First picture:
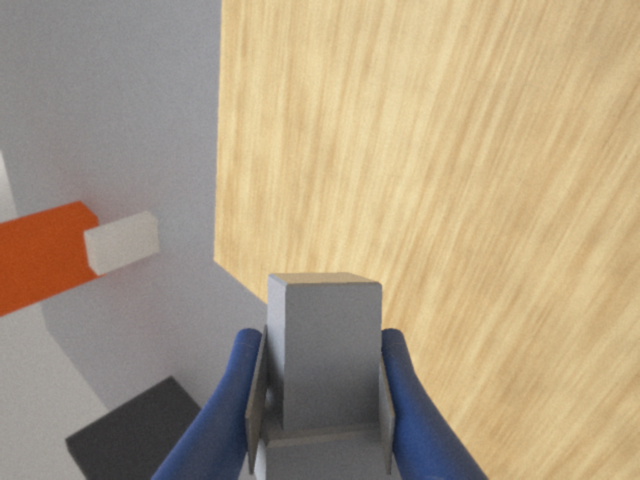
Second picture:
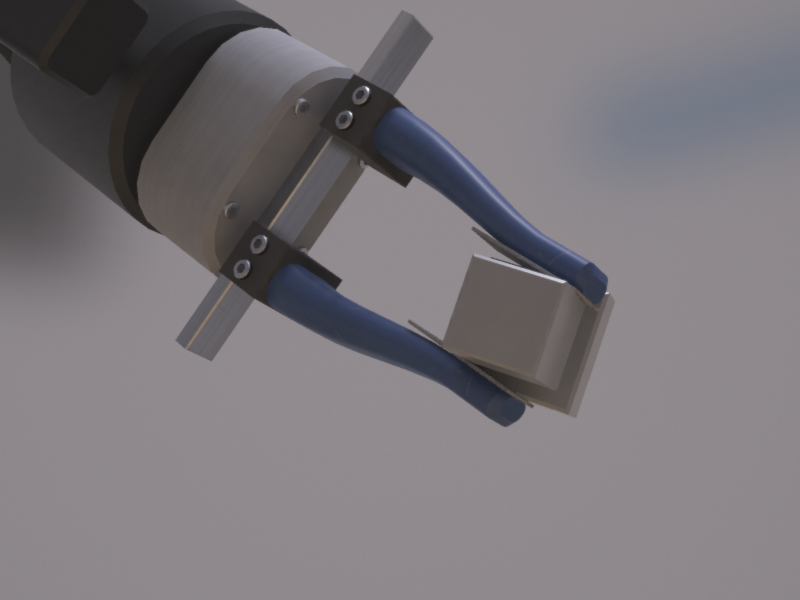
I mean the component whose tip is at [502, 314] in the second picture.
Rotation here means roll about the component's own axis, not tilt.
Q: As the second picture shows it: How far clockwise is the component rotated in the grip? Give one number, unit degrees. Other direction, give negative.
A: -16
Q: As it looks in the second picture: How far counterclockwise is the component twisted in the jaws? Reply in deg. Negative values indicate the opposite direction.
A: 16
